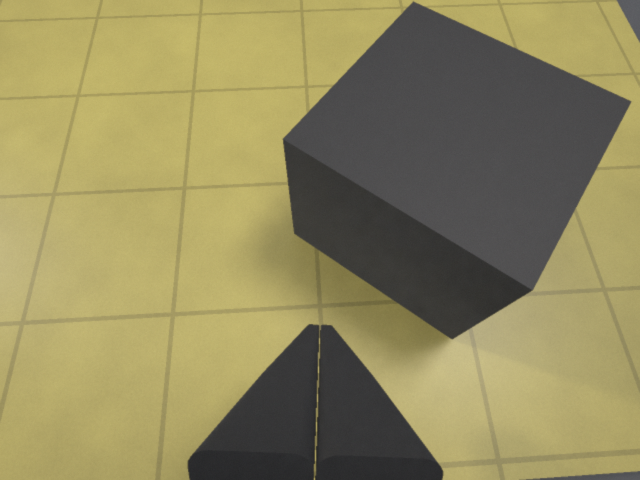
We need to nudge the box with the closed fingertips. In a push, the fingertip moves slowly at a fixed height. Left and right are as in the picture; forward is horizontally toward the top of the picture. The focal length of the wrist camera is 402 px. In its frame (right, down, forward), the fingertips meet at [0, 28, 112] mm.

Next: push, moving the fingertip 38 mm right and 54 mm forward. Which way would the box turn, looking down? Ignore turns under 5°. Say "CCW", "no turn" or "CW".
no turn

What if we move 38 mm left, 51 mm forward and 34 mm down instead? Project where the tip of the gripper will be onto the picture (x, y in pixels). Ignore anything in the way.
[226, 228]

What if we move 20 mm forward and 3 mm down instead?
[319, 275]
